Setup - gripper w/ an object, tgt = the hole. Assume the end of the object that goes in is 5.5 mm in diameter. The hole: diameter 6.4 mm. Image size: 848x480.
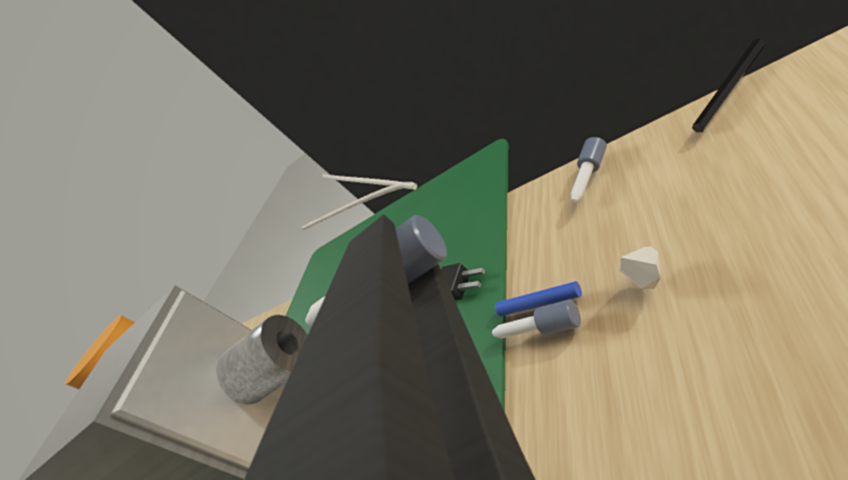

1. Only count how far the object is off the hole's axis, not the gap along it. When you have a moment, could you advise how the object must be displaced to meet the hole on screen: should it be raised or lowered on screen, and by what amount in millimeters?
Lowered, 1 mm
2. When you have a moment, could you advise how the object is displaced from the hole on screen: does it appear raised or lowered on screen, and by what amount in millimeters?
Raised, 1 mm
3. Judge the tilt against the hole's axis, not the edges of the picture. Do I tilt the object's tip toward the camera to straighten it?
Yes.
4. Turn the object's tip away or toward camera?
toward
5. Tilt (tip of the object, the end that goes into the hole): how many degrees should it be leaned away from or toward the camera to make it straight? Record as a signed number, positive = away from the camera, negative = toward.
-3°
